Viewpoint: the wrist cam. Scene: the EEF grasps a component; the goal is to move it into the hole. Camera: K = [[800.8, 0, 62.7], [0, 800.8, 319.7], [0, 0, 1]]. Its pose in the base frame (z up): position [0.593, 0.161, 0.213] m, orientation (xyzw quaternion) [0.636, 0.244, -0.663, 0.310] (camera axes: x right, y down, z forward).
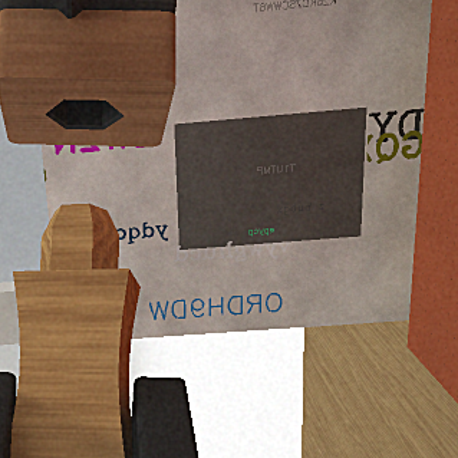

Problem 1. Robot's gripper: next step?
Twist the component 12 degrees clockwise, as seen from its rear end. Shift the component 11 mm to the far side. Then push it straight in.
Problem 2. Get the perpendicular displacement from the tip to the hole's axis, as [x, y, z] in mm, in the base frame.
[-6.3, -9.4, 0.6]
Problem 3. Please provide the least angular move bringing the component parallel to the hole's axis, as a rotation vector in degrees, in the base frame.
[0, 0, 0]
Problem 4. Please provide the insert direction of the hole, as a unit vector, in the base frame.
[-0.83, 0.55, -0.09]
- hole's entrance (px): (84, 115)
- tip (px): (80, 211)
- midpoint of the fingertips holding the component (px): (74, 408)
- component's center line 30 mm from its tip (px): (74, 422)
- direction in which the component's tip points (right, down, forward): [0.03, -0.98, 0.17]
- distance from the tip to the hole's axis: 11 mm
